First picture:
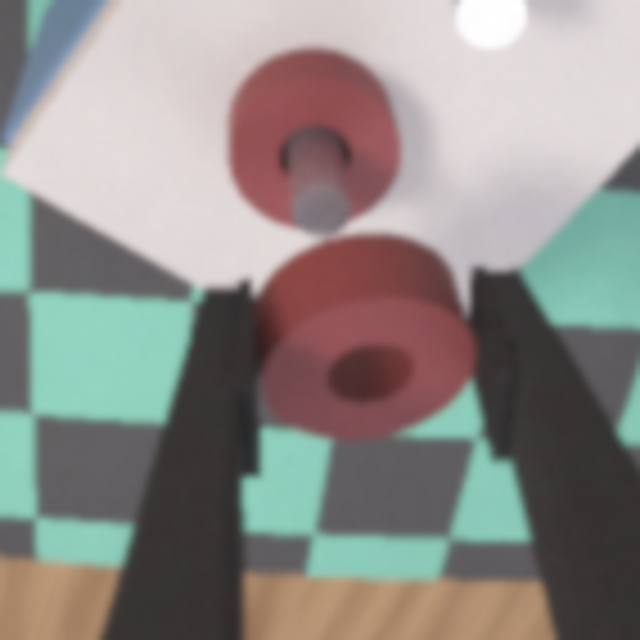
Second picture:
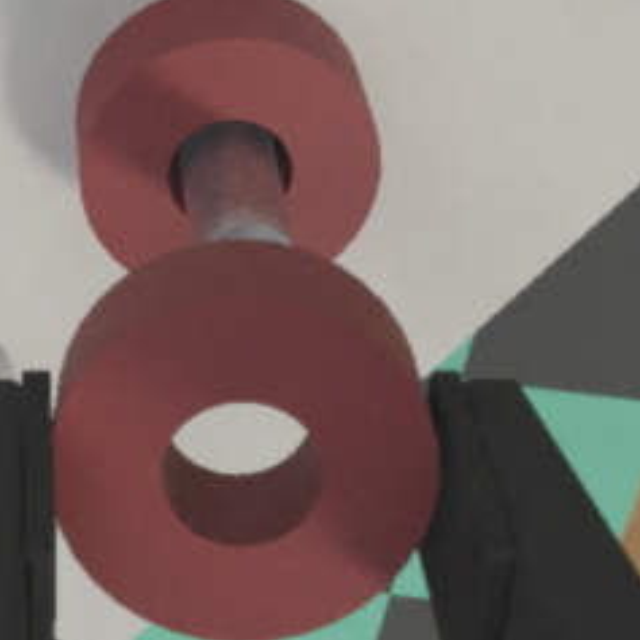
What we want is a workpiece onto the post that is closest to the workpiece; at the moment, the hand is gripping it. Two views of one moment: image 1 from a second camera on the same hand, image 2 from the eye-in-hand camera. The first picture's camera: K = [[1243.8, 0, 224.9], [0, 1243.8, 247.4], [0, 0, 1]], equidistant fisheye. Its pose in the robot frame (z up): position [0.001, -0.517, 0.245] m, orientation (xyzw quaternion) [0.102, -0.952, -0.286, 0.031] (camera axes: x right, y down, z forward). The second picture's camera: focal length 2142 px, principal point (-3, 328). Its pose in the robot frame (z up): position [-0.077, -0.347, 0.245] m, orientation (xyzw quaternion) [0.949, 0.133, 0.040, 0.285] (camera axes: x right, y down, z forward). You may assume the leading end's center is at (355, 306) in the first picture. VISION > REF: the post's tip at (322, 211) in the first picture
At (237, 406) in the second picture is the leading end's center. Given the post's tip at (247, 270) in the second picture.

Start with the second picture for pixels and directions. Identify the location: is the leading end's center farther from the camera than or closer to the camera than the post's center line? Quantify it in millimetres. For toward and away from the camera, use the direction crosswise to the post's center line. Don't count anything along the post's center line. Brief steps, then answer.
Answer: The second picture: leading end at (237, 406), post at (247, 270)
The first picture: leading end at (355, 306), post at (322, 211)
Let g be the gap along the axis, d the offset away from the second picture's camera, and s the offset to the right in the second picture
s ≈ -2.6 mm
In the second picture it looks 9.7 mm out along the axis: 0.54 g + 0.84 d + 0.01 s = 9.7
In the first picture it looks 12.4 mm out along the axis: 0.53 g - 0.84 d + 0.1 s = 12.4
Solving: g = 20.9 mm, d = -1.9 mm
=> 1.9 mm closer
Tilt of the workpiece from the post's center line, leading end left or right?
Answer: right
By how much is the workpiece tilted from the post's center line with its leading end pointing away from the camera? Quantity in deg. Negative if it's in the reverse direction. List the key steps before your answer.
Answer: Leading end at (237, 406)
10 mm back along its center line: (241, 467)
If it were straight, that would be at (251, 490)
The difference has a component of 22.7 px closer to the camera
At about 11.49 px/mm, that's 22.7 / 11.49 = 2.0 mm
Its rear end leans asin(2.0 / 10) = 12° that way, so its leading end points farther from the camera
=> +12
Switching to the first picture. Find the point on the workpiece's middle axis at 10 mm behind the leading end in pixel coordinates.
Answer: (368, 366)
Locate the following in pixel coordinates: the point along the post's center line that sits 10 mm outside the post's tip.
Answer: (327, 251)
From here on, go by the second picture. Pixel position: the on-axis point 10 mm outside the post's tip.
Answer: (260, 338)
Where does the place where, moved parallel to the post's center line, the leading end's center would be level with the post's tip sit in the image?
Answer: (213, 256)
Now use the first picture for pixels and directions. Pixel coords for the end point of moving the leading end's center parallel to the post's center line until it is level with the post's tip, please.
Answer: (342, 218)
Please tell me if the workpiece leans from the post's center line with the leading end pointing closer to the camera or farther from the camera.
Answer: closer
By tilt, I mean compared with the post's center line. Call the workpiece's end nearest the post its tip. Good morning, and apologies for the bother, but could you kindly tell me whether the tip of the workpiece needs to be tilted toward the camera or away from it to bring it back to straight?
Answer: Away
